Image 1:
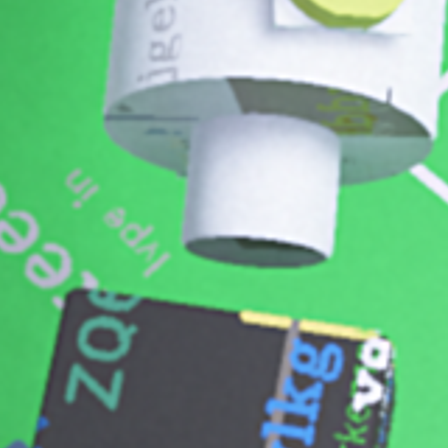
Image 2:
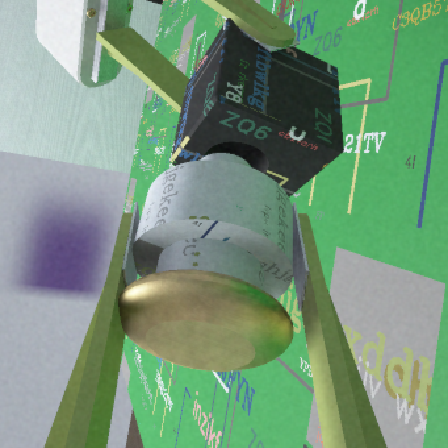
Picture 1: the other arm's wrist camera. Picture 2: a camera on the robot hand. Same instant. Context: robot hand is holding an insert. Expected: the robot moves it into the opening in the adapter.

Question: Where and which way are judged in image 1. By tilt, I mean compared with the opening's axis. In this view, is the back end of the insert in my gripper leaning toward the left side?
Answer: Yes

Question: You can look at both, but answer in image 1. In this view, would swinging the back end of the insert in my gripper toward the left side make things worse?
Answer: Yes

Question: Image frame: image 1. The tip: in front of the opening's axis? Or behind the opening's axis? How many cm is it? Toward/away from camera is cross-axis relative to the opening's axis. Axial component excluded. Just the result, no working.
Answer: In front, 0.54 cm

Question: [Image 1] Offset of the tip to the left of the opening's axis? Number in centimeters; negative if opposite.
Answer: +0.69

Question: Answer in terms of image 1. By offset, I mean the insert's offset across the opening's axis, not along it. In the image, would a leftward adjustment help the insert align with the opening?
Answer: No

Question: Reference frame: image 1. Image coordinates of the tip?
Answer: (255, 253)

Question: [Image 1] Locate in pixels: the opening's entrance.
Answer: (285, 345)

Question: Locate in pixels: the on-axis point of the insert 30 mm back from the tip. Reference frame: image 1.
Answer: (273, 53)

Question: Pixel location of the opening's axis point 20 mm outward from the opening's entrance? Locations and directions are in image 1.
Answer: (310, 216)

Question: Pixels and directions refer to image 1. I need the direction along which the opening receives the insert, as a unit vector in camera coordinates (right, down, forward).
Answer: [-0.20, 0.97, -0.13]

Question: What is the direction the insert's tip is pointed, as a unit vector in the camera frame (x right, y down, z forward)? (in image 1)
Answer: [-0.10, 0.99, -0.10]

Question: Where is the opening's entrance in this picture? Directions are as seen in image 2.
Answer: (235, 163)

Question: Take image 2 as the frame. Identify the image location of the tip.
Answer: (224, 173)

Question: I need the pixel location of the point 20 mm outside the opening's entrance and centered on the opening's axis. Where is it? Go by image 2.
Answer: (230, 207)

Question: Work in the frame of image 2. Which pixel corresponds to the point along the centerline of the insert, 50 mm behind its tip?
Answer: (205, 306)

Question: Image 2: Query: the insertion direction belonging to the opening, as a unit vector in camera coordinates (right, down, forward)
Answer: [0.13, -0.76, 0.64]

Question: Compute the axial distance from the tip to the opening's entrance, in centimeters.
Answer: 1.15 cm

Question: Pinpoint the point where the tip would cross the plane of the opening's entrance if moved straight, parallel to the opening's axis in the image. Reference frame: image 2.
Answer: (227, 148)

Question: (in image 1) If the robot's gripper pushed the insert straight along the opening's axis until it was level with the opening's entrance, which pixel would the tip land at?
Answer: (240, 330)
